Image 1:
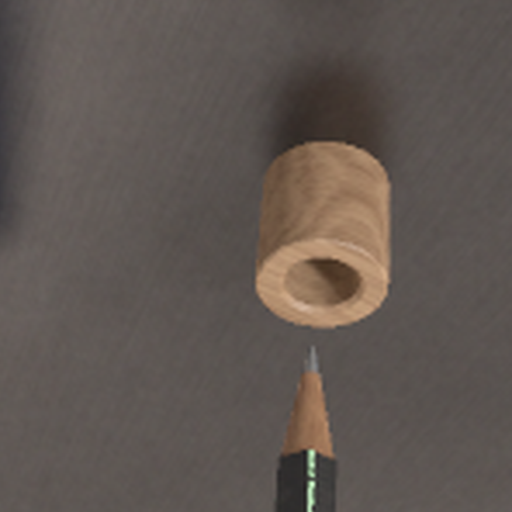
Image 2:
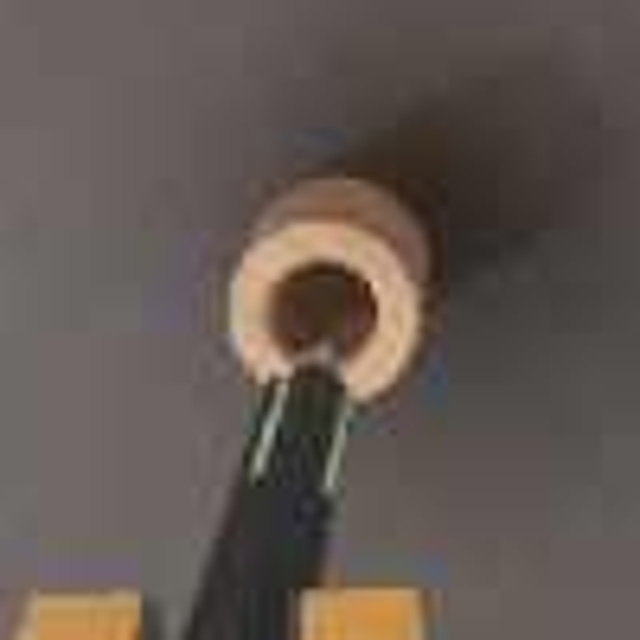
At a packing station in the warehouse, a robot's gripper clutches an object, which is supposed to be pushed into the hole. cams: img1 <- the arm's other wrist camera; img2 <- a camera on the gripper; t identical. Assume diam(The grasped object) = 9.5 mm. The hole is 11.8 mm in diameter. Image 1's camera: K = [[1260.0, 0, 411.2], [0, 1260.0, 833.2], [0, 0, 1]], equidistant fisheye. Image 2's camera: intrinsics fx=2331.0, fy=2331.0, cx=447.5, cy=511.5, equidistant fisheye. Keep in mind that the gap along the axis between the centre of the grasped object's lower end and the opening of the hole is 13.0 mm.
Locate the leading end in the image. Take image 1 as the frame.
x=311, y=349
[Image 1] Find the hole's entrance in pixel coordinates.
x=321, y=286
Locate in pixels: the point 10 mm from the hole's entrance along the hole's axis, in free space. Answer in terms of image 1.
x=319, y=334
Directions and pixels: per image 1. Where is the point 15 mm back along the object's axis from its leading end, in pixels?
x=308, y=428
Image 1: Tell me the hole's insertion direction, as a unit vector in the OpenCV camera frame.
[-0.01, -0.95, 0.30]
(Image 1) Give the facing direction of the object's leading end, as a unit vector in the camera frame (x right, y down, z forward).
[-0.01, -0.96, 0.30]
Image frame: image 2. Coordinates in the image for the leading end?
x=326, y=346
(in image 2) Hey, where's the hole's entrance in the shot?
x=324, y=314
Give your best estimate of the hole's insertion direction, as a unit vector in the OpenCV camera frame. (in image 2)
[0.02, -0.33, 0.94]
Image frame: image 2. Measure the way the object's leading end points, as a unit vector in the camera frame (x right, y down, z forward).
[0.02, -0.33, 0.94]
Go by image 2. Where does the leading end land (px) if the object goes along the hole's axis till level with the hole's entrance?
x=334, y=314
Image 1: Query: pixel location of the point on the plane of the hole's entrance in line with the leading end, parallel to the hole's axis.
x=314, y=286
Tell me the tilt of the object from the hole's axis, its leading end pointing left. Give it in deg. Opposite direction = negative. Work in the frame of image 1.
0
